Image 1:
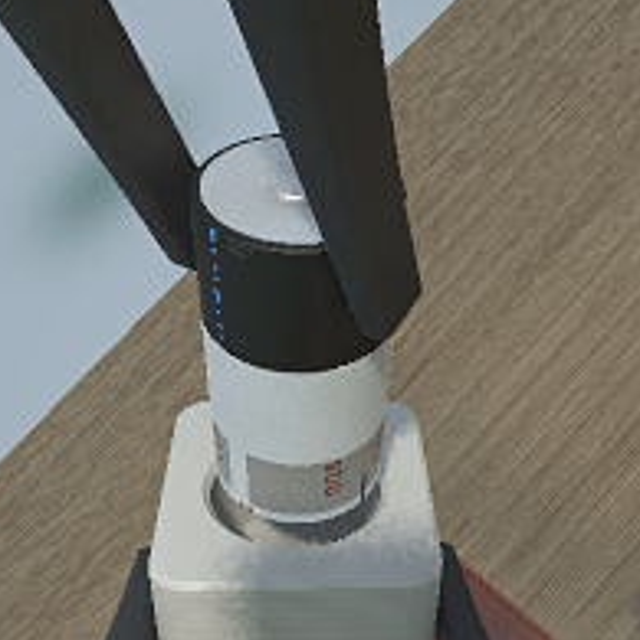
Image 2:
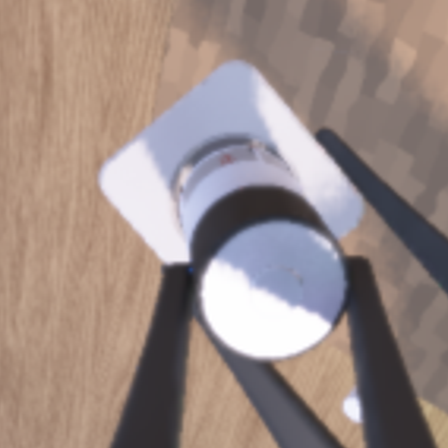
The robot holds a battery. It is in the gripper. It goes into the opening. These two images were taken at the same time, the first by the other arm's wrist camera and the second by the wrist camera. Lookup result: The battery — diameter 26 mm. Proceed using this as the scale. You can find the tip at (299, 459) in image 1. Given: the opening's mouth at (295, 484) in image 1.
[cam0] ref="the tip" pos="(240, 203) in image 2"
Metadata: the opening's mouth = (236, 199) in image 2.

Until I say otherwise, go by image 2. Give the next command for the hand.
Tilt the battery's rear end 7° left and 8° up in the image, pivoting on its tip. Shift the battery 0.09 cm left. Then push it straight in.
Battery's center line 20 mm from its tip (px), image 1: (299, 367)
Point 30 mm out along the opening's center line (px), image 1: (294, 324)
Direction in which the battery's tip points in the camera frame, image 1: [-0.05, 0.69, 0.72]
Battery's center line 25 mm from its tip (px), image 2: (255, 241)
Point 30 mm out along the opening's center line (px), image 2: (234, 221)
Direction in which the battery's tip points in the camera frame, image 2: [-0.21, -0.24, 0.95]
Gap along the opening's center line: 0.57 cm
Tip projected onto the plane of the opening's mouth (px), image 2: (240, 200)
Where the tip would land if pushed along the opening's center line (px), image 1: (299, 487)

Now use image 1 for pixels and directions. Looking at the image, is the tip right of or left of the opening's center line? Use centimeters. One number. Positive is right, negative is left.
0.06

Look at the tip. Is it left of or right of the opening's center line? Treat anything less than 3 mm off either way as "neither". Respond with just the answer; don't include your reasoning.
neither
